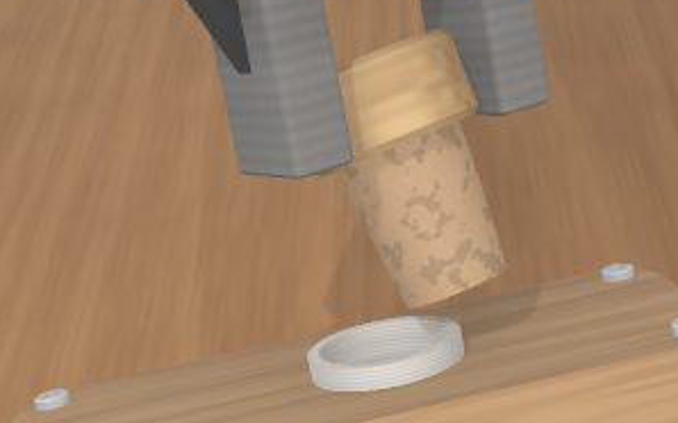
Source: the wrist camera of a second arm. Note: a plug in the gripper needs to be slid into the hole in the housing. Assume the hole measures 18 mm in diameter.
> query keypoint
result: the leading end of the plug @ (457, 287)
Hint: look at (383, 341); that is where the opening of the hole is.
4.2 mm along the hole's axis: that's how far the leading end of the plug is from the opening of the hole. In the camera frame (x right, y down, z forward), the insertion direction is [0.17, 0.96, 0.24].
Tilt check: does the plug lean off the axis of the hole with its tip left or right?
right
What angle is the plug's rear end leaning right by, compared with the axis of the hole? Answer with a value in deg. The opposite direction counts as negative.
-12
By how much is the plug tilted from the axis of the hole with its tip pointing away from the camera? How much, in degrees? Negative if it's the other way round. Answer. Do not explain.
-10
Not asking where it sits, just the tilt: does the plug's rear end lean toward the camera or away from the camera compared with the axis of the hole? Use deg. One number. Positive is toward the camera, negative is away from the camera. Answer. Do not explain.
-10
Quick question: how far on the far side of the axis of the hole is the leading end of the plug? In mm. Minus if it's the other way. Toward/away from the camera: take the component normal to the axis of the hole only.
4.7
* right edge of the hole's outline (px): (448, 329)
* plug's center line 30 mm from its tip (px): (373, 86)
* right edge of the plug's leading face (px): (507, 267)
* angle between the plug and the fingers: 16 degrees
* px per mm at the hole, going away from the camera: 2.1
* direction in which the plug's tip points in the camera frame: [0.38, 0.92, 0.08]
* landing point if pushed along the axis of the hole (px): (462, 316)
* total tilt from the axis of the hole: 16 degrees
